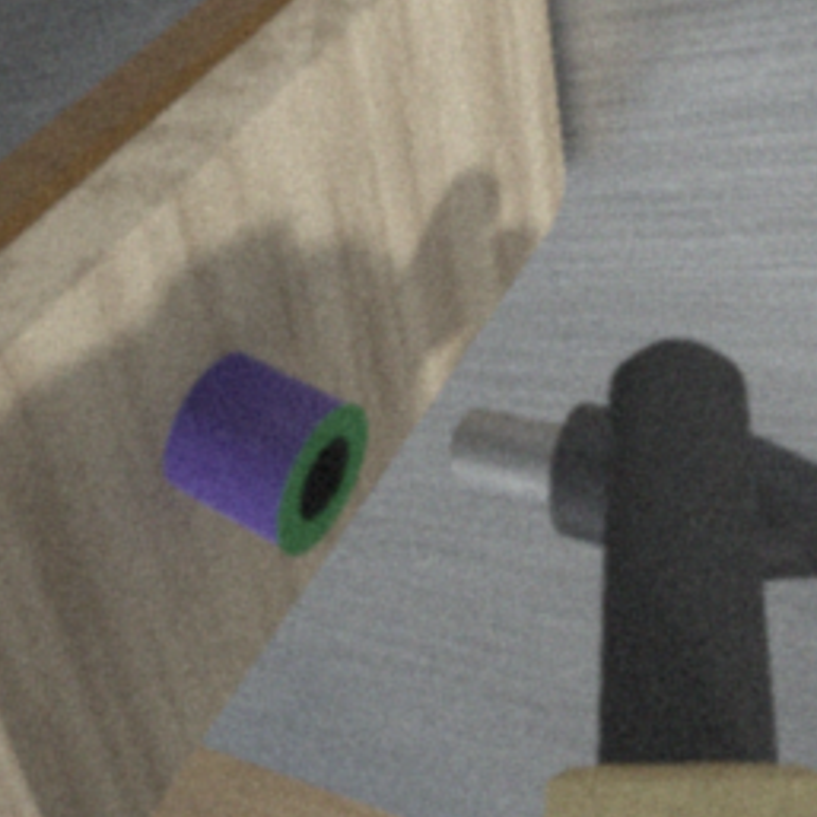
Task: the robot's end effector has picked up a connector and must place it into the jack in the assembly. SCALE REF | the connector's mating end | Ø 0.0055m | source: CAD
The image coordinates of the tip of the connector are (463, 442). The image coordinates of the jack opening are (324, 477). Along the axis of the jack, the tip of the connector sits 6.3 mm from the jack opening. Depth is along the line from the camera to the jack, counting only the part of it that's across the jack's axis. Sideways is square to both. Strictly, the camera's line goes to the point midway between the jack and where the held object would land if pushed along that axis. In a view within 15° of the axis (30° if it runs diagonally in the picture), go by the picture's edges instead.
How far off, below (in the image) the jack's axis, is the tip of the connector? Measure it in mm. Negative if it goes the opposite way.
-6.4
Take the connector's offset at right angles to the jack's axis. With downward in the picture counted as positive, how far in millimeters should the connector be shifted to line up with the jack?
+6.4 mm
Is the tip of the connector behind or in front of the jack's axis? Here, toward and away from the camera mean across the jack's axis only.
behind
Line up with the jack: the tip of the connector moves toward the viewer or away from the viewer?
toward
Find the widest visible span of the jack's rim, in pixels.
95
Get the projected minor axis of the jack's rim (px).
36
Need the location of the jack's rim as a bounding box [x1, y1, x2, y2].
[297, 434, 349, 522]
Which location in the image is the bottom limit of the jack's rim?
(304, 521)
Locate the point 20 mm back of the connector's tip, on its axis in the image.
(678, 490)
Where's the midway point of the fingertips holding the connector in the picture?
(679, 463)
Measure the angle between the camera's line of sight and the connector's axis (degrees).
58
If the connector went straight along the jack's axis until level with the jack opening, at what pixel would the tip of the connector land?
(403, 413)
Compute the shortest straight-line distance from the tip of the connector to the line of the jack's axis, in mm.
10.3
